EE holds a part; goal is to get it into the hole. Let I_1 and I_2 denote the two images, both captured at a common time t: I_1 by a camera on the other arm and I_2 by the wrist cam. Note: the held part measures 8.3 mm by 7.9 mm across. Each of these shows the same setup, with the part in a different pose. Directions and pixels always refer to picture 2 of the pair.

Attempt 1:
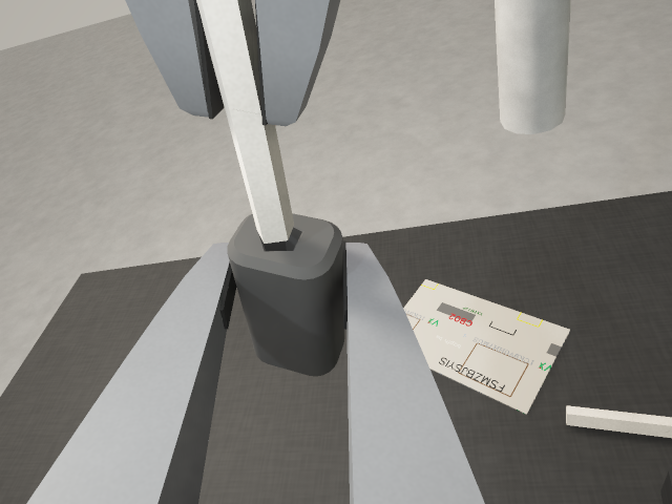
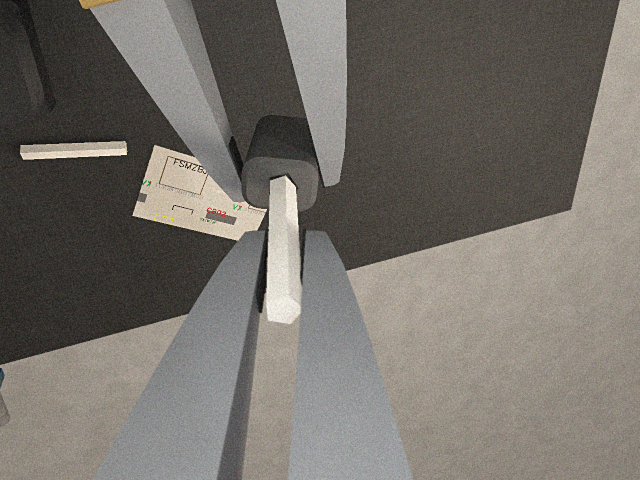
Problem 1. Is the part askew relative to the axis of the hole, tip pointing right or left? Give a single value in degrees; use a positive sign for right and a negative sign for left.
-4

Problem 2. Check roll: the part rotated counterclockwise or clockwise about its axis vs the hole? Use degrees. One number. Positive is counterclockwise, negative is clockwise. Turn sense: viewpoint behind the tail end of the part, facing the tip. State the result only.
+6

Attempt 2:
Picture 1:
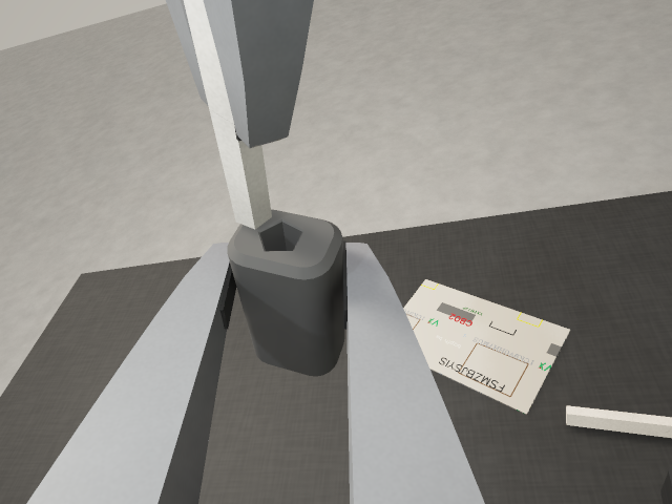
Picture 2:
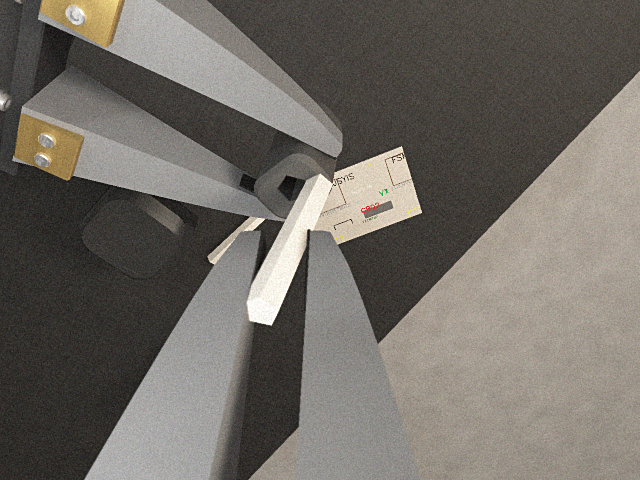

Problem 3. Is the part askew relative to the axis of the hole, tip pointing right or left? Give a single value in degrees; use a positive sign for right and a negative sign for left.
+7

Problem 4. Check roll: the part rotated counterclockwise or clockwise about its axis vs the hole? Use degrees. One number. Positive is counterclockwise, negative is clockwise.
-26

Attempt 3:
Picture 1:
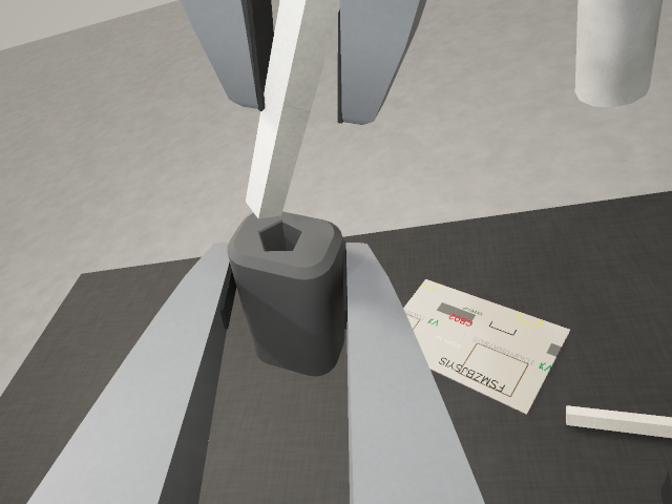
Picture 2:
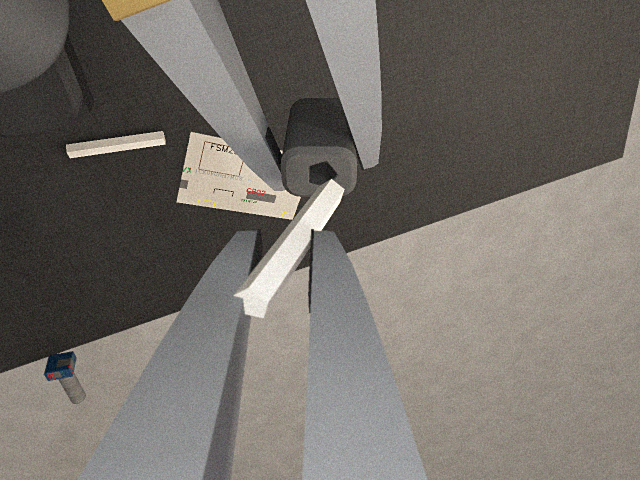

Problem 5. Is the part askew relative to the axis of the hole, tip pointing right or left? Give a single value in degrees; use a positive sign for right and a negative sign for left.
+18

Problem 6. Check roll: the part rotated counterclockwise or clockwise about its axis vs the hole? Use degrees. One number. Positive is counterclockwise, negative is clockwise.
+20

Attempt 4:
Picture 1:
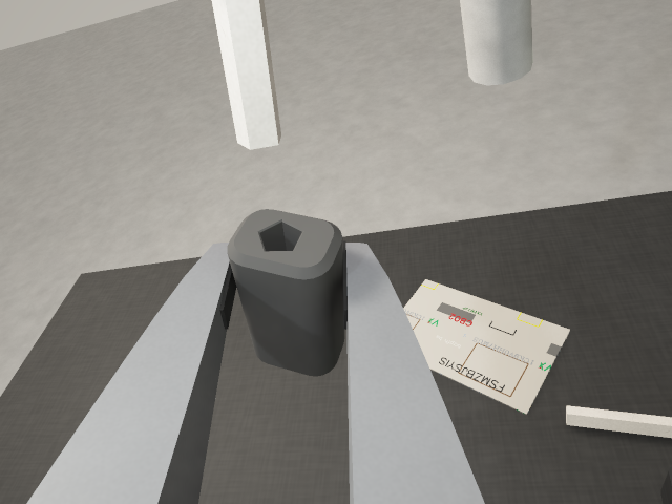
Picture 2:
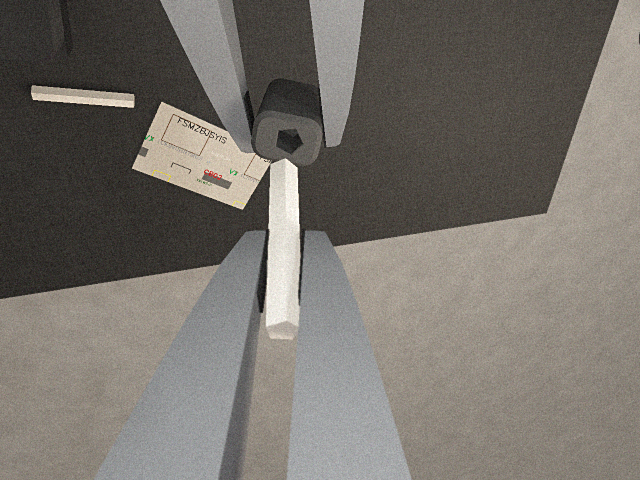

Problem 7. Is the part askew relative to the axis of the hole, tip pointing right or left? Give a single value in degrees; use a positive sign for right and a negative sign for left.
-7

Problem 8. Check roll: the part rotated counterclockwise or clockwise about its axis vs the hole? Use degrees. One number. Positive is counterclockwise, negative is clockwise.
+18

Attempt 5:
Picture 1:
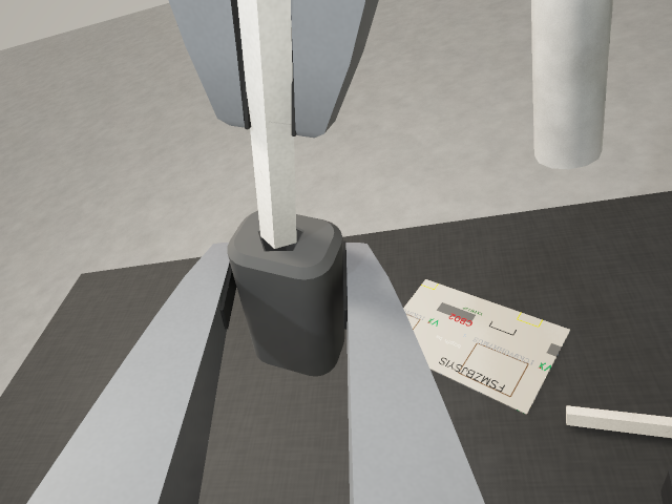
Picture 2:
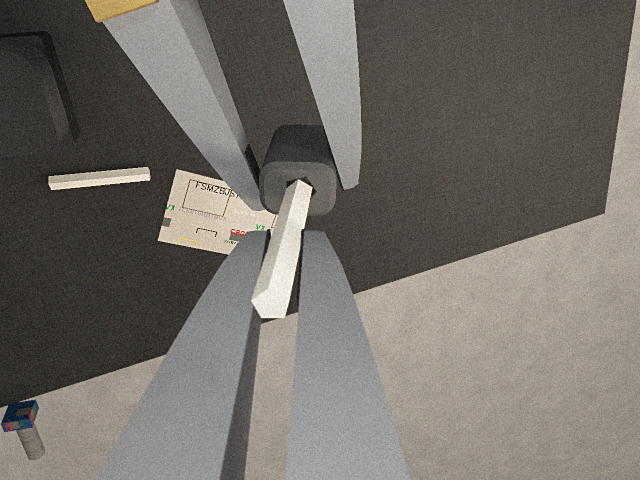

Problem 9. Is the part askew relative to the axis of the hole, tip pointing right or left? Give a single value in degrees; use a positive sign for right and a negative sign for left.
+3

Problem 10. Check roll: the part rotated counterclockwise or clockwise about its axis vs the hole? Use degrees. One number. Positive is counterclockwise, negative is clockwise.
+24
